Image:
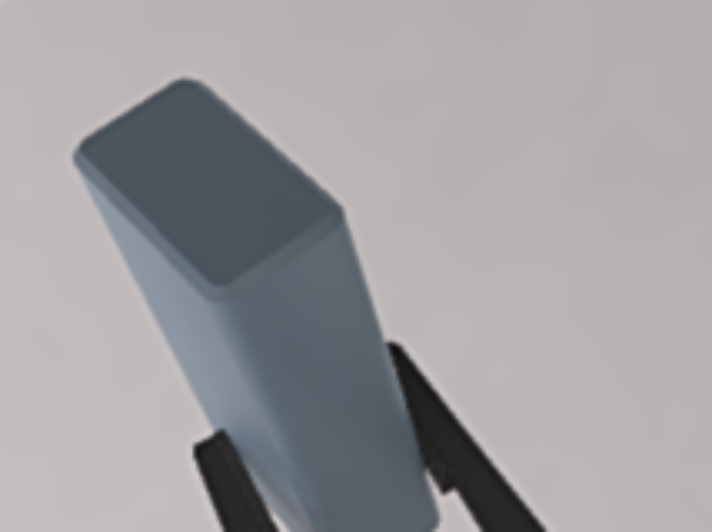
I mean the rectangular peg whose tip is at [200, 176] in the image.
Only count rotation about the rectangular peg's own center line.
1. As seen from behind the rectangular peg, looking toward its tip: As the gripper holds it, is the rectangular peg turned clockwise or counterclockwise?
clockwise
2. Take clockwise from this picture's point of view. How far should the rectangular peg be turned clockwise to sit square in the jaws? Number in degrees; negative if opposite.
11
